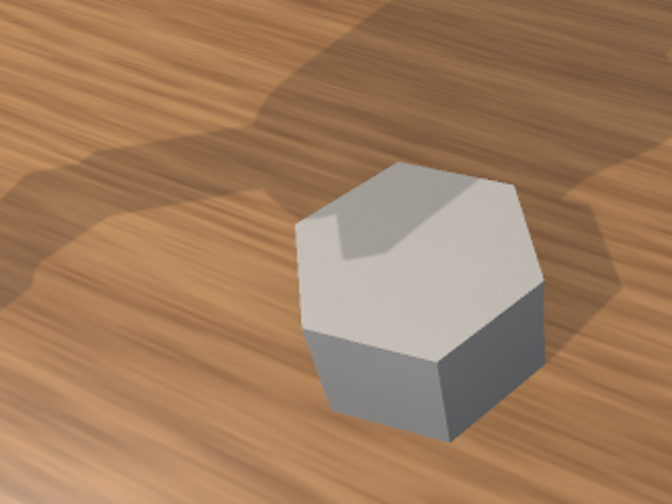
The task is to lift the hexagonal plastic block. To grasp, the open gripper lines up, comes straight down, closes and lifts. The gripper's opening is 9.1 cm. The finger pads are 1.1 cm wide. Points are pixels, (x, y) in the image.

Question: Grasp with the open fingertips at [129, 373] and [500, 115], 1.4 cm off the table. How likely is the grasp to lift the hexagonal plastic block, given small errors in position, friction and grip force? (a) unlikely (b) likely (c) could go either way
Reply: c
